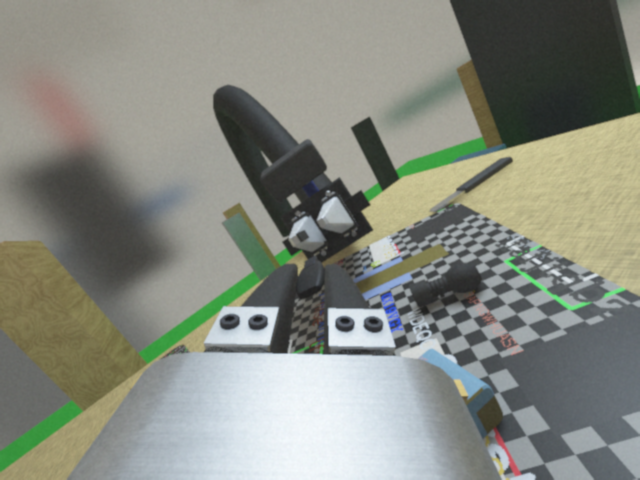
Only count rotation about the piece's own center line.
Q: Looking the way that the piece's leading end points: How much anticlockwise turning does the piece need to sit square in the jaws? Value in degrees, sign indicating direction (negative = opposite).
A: -30

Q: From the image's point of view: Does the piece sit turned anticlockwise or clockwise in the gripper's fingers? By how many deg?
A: 30° anticlockwise

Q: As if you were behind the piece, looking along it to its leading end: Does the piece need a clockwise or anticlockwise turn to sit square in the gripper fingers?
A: Clockwise

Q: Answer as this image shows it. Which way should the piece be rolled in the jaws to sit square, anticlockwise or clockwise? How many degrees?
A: 30° clockwise
